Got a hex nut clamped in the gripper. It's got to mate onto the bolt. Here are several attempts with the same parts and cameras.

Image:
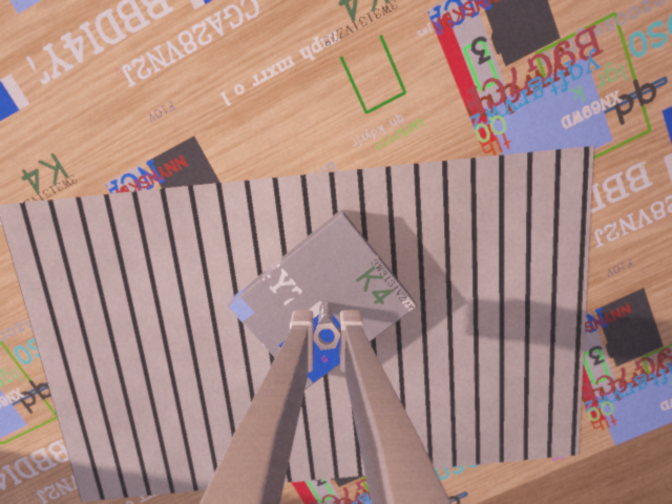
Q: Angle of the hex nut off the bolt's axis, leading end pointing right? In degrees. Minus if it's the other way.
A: 6.0

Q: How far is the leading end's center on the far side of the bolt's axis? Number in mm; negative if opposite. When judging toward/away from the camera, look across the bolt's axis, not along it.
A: 0.1
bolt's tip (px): x=325, y=323
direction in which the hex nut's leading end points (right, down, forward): [0.09, 0.08, 0.99]

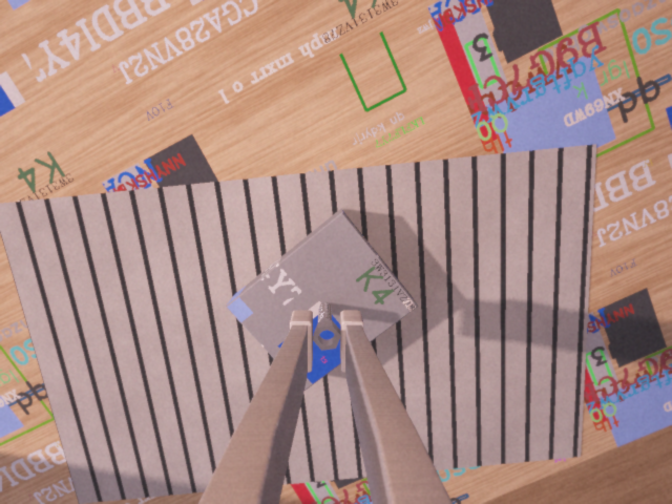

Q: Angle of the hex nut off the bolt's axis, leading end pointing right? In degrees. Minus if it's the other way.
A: 0.5

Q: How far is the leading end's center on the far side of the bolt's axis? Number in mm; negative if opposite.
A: 0.0
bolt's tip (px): x=324, y=324
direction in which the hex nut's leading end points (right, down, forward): [0.00, -0.19, 0.98]

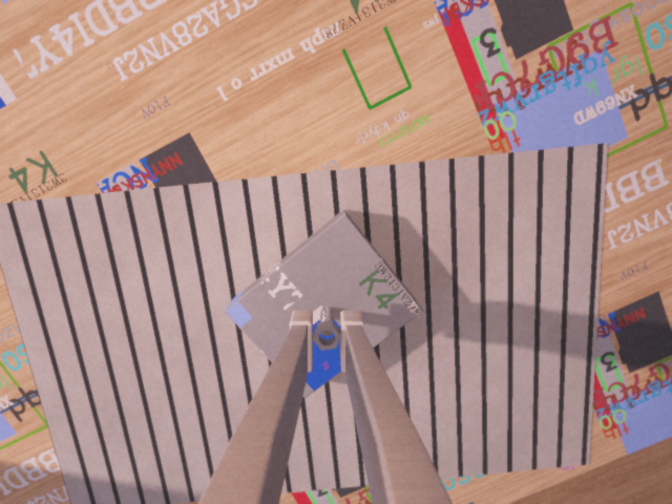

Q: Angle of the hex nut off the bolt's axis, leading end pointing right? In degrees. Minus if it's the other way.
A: 0.0

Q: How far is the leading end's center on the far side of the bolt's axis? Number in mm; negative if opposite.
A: 0.0
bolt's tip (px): x=326, y=329
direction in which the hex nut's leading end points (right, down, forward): [-0.01, -0.19, 0.98]

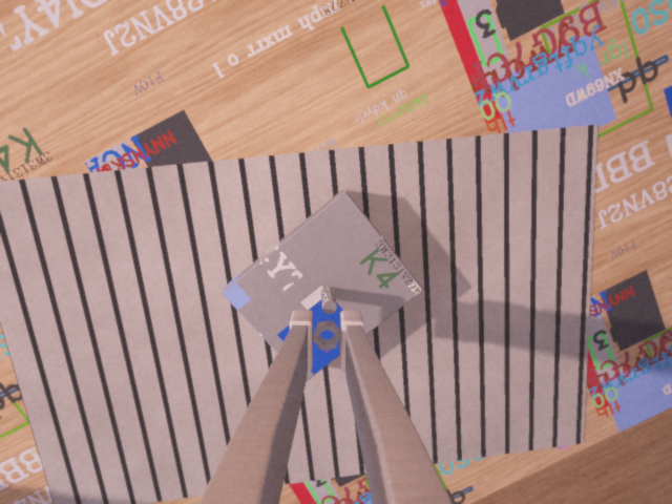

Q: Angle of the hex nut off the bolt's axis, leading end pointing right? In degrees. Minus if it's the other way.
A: 2.9

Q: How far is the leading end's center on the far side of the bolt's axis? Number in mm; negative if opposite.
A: 13.0
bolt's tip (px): x=329, y=307
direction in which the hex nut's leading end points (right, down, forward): [-0.01, -0.19, 0.98]

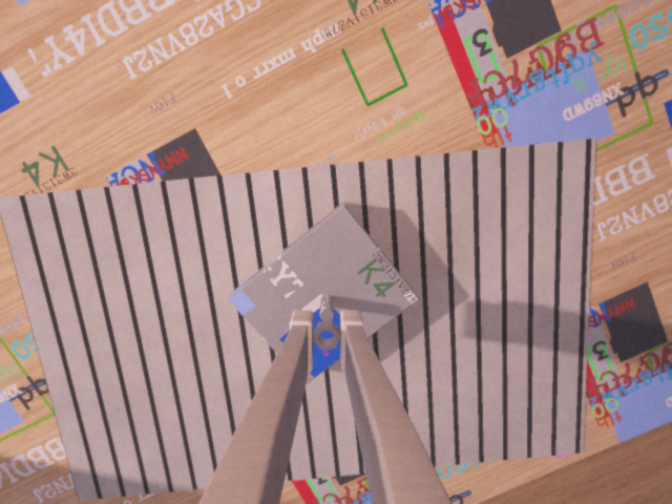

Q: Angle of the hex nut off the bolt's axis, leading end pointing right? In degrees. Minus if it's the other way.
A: 1.3

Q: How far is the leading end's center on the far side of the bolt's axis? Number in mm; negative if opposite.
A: 4.6
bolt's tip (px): x=326, y=315
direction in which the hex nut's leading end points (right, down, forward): [0.01, -0.24, 0.97]

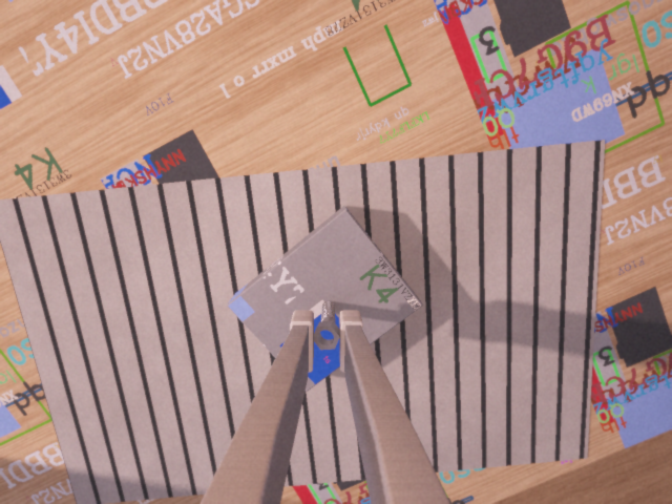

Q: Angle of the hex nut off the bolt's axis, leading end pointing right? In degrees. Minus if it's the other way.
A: 10.8

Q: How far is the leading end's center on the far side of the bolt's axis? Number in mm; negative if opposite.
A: 2.4
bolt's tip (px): x=328, y=323
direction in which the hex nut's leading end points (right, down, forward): [0.17, -0.18, 0.97]

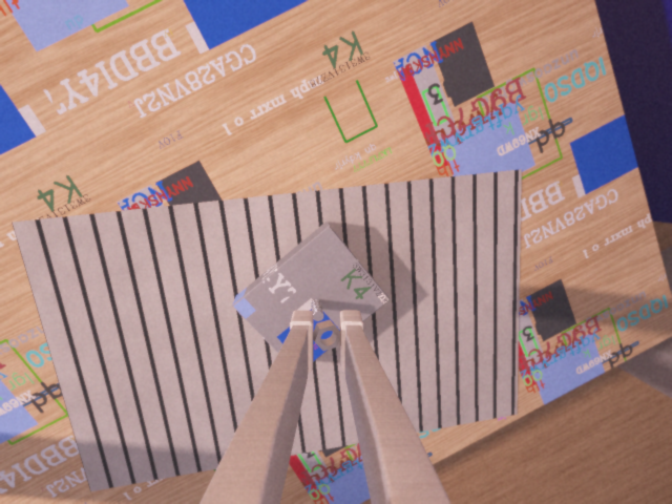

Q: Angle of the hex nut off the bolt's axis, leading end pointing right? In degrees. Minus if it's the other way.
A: -8.1

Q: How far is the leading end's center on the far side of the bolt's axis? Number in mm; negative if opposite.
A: -15.0
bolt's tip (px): x=318, y=316
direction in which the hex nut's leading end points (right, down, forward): [-0.27, -0.23, 0.93]

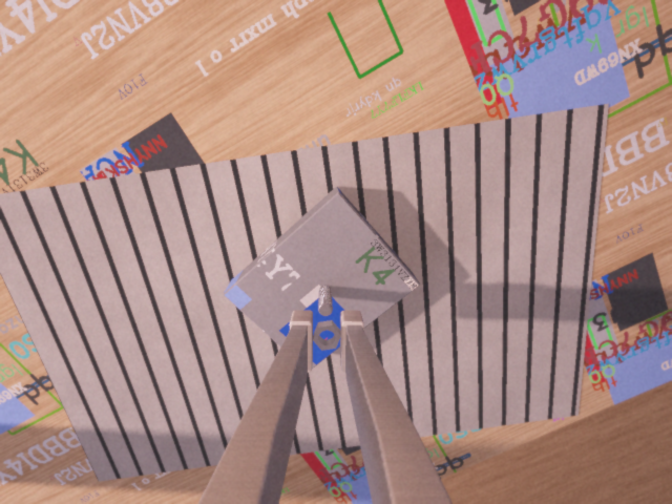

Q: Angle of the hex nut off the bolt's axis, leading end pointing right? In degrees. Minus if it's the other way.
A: 1.0

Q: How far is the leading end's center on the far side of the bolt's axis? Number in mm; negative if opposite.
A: 8.5
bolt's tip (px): x=325, y=310
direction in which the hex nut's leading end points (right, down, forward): [-0.01, -0.19, 0.98]
